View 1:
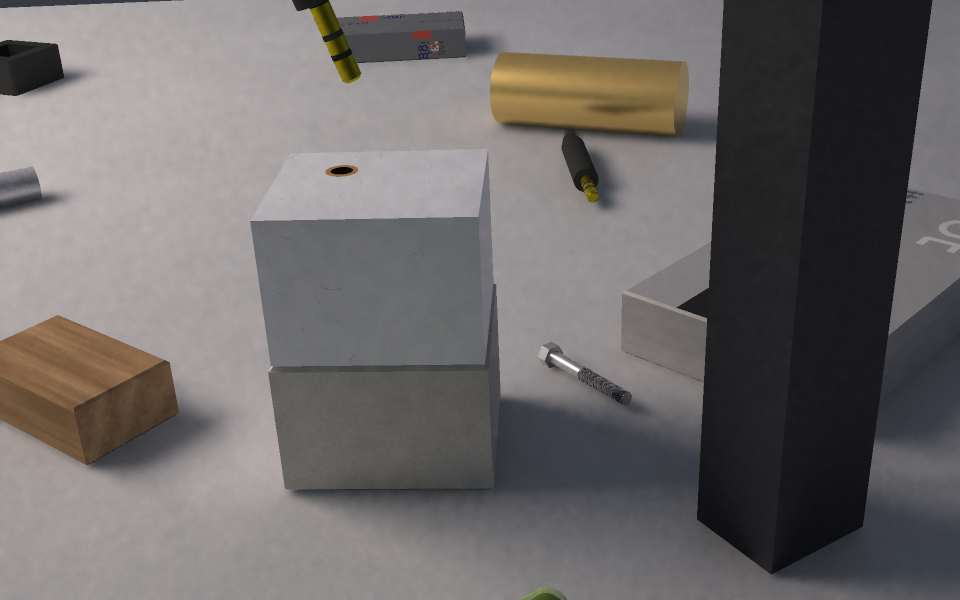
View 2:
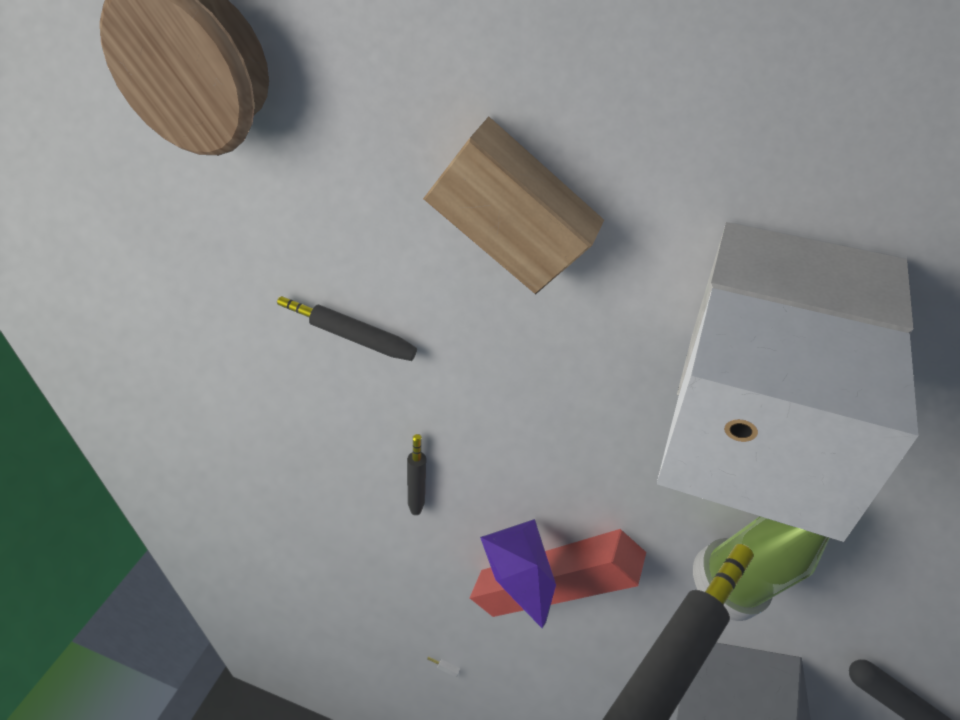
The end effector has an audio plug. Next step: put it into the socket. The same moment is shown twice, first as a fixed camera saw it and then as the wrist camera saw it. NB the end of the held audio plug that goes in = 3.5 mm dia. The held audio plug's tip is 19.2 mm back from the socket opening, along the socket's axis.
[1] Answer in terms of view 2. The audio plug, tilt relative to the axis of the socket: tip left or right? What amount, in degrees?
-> 19 degrees right
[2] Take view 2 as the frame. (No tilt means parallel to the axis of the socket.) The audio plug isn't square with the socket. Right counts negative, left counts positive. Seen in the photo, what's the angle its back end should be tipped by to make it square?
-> -19°
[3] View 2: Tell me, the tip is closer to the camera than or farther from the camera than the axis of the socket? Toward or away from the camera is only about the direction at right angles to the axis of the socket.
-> farther
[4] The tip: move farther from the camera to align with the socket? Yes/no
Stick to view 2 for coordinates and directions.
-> no
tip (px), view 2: (745, 549)
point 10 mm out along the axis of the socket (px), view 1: (336, 118)
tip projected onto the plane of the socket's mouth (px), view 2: (756, 467)
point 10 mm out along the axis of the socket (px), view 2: (734, 470)
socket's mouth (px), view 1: (341, 170)
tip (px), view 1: (353, 80)
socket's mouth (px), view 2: (740, 430)
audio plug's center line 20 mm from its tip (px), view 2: (690, 634)
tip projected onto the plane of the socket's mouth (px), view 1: (363, 187)
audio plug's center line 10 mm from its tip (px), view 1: (328, 24)
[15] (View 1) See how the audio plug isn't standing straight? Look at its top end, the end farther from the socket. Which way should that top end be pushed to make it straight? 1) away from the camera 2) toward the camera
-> 2
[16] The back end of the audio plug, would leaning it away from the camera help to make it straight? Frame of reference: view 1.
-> No
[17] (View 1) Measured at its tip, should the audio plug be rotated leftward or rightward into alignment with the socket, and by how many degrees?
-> Leftward, 19°
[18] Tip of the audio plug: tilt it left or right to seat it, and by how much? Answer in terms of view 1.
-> Left by 19°
